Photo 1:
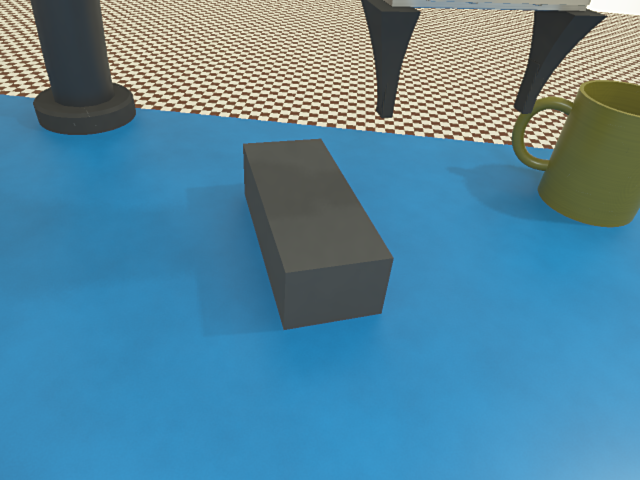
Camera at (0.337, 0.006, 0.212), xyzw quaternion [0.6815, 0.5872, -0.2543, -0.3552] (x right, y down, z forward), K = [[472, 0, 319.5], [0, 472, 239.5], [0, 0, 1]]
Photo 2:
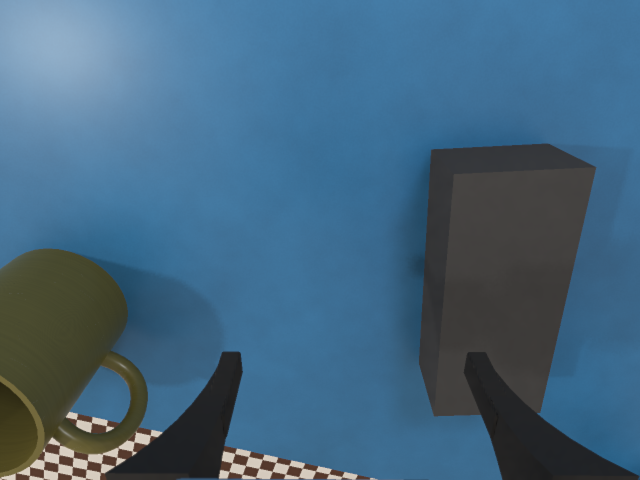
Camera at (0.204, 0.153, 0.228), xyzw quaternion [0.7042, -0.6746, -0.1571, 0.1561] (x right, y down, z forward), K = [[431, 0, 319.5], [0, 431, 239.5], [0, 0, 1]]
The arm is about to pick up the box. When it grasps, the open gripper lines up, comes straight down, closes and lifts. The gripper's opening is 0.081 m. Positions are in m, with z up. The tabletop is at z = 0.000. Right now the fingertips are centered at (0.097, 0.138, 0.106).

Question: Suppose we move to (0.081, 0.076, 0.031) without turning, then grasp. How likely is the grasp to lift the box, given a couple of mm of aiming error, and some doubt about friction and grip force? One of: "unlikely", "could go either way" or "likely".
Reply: unlikely

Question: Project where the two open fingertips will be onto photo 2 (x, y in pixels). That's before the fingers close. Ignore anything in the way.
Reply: (382, 293) and (534, 293)

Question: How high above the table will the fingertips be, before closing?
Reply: 0.031 m
